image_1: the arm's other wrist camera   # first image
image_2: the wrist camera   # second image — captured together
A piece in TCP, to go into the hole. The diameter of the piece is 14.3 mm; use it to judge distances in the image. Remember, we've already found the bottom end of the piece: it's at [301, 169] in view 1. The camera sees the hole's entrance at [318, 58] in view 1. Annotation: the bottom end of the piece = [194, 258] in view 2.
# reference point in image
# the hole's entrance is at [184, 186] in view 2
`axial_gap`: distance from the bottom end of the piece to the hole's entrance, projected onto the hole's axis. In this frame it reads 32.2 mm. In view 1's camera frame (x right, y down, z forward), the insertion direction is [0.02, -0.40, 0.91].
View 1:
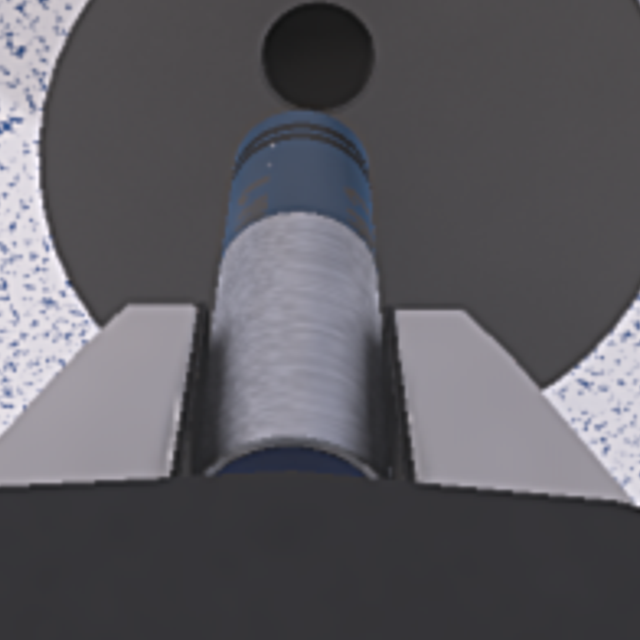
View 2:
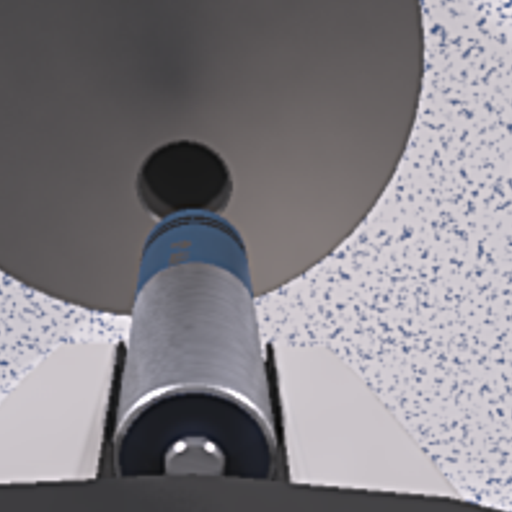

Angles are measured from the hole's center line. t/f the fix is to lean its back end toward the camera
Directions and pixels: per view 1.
true

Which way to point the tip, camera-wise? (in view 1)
Away from the camera.

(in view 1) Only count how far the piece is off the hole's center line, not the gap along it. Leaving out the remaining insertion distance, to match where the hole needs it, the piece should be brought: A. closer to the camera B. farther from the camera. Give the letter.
A

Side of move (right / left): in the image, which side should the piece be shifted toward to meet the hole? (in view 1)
Right

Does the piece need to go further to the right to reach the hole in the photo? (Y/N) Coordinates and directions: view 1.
Y

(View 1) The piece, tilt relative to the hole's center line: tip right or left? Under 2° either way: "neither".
neither
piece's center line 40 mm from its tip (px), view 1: [293, 421]
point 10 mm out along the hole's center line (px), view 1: [318, 84]
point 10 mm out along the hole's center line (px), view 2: [182, 208]
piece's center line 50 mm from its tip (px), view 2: [194, 460]
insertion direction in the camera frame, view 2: [0.02, -0.40, 0.91]
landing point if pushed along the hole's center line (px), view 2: [196, 176]
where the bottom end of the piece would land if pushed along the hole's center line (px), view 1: [302, 70]

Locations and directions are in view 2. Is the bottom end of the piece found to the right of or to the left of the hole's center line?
right

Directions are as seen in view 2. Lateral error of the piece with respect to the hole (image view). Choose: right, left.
Right

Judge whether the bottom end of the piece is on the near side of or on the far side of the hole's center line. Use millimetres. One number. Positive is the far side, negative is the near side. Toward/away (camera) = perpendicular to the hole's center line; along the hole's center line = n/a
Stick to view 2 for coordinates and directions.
-1.7
